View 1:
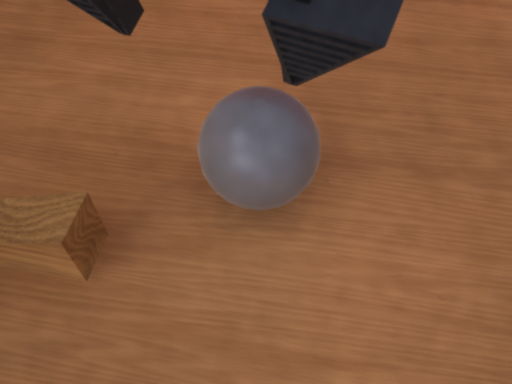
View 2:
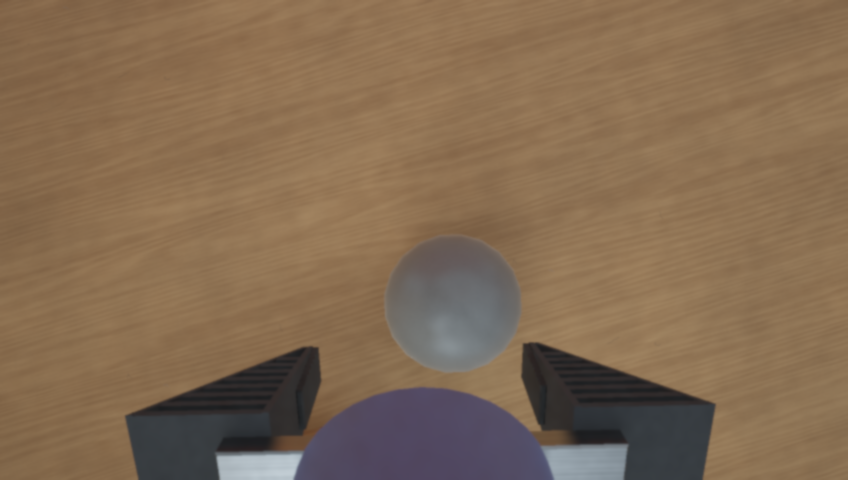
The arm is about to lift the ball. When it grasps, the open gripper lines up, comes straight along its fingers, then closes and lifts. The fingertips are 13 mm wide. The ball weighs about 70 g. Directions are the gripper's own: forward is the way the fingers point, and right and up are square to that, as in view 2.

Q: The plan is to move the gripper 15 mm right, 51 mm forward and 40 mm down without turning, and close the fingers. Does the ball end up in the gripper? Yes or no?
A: No
